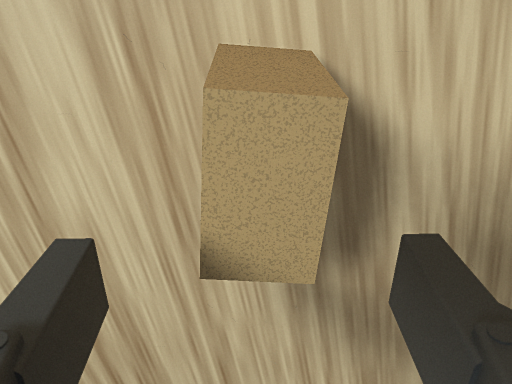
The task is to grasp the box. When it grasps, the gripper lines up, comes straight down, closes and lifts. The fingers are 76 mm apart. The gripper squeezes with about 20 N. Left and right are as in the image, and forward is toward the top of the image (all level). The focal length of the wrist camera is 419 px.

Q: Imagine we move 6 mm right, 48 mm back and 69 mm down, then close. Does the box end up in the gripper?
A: No

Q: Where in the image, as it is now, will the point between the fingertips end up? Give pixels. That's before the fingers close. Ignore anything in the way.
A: (262, 257)

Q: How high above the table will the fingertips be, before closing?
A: 42 mm
